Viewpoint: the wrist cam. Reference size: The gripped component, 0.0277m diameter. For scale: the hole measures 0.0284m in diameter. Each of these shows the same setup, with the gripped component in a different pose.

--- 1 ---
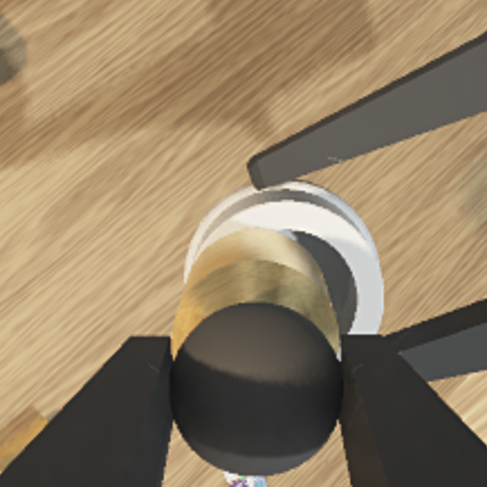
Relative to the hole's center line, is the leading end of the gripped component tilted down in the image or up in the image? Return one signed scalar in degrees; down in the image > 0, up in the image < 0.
0

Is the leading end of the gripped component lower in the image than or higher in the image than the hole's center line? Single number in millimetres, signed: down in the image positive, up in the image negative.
-0.6

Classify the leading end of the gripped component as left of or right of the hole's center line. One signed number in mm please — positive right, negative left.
-5.8
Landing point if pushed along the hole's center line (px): (255, 299)

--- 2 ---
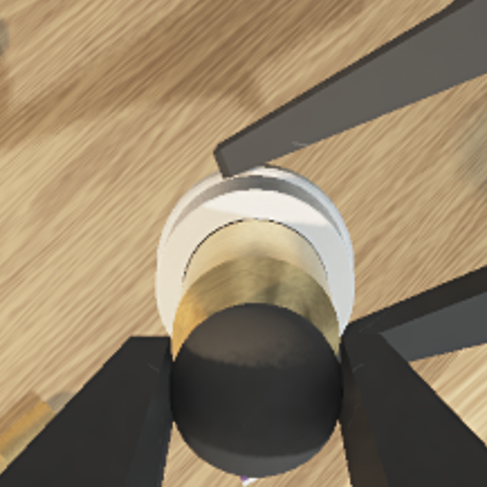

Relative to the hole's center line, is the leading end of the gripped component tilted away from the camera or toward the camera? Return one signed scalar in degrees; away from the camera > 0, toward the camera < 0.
0

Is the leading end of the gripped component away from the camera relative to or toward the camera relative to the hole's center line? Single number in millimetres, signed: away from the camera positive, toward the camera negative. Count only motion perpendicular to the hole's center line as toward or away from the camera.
-0.2

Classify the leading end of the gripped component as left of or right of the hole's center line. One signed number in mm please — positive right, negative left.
0.1
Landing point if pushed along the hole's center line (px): (255, 290)

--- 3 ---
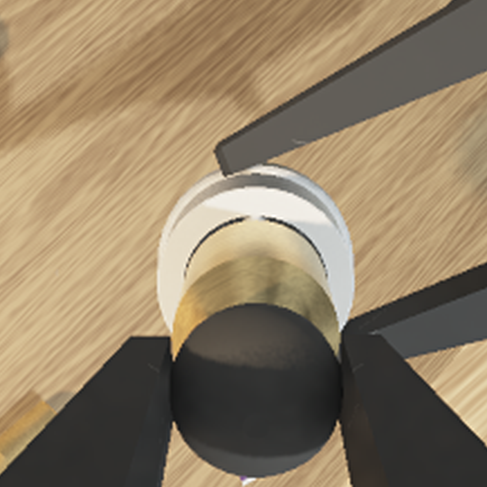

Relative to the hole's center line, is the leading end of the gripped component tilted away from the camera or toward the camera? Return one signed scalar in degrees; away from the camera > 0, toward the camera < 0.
0

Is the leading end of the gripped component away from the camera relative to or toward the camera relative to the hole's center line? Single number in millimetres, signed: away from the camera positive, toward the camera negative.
0.0

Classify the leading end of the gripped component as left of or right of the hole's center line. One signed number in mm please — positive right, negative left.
0.0
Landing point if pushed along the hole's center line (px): (255, 287)

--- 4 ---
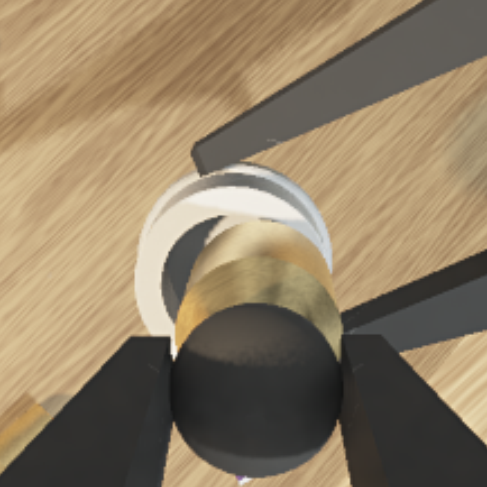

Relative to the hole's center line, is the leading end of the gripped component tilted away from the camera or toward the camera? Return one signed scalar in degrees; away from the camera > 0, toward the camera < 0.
0

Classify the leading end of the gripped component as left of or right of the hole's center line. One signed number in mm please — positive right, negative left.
5.5
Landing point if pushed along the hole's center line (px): (260, 287)

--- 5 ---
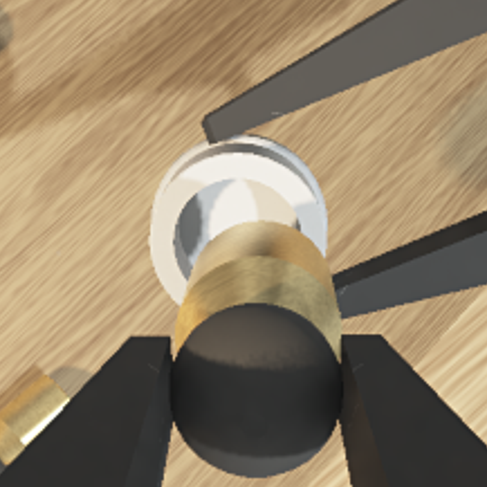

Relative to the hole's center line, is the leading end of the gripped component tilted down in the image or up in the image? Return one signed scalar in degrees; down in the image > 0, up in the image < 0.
0

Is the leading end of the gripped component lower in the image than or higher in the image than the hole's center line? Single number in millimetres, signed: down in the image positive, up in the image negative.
3.0

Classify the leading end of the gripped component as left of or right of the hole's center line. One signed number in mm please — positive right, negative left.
4.9
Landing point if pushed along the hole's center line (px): (260, 257)

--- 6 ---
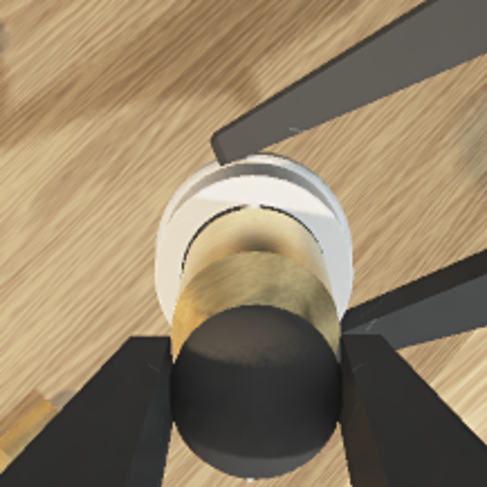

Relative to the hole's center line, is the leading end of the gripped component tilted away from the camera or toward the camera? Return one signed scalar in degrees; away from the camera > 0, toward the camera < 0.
-3

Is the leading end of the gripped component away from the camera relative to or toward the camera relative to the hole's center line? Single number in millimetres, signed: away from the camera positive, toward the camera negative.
-0.2

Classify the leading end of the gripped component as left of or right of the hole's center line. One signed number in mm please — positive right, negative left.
0.3
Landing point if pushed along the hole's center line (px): (255, 276)

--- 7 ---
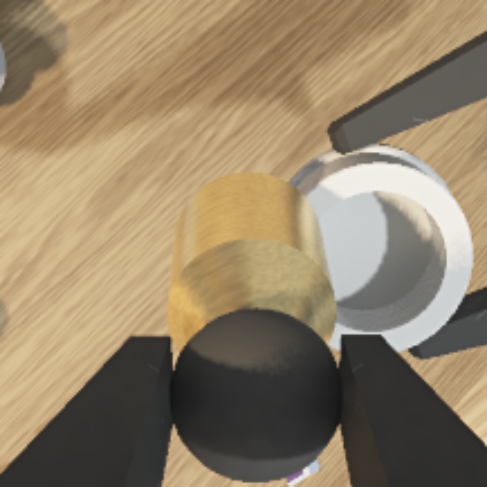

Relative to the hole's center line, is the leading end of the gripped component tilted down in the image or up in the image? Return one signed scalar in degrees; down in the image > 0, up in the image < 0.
-13

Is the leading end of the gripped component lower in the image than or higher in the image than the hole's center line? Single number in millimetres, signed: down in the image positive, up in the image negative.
-5.8

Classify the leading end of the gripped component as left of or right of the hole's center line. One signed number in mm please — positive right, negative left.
-25.0
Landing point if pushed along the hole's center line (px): (248, 234)

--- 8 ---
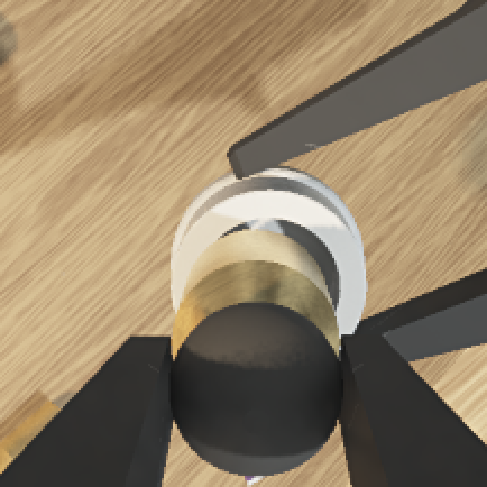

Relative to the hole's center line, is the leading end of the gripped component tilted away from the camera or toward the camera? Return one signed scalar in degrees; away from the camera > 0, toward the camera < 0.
2

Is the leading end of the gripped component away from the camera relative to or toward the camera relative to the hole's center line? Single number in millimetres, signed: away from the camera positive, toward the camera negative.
0.9

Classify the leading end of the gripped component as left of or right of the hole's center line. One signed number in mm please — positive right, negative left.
-2.7
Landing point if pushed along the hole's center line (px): (255, 294)
